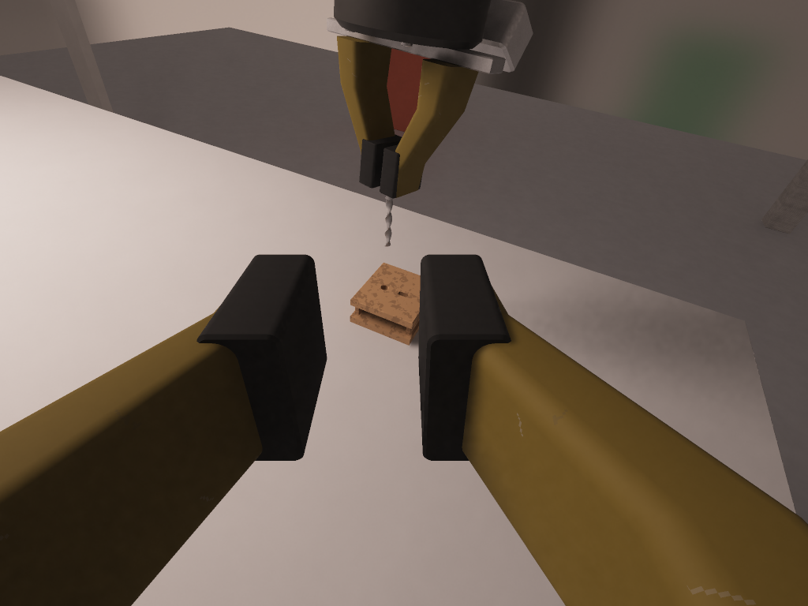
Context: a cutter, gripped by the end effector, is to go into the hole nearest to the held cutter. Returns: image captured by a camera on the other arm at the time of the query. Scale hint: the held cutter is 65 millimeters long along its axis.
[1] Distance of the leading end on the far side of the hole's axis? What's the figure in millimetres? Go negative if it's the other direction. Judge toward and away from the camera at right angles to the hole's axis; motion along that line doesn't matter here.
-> -0.9
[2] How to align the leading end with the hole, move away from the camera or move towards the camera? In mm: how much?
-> away, 0.9 mm
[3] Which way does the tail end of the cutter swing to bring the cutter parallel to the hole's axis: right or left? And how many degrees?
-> right, 3°
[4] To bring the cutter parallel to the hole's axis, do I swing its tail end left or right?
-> right
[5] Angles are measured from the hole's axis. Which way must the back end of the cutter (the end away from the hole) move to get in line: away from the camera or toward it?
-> Away from the camera
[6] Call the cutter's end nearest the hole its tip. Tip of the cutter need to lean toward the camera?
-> Yes
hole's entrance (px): (384, 287)
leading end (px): (387, 245)
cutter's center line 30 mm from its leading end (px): (389, 207)
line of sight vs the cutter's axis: 51°
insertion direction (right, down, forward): [-0.10, 0.75, 0.66]
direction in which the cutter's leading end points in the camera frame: [-0.06, 0.68, 0.73]
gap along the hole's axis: 37.1 mm
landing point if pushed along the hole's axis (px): (383, 288)
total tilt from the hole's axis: 6°
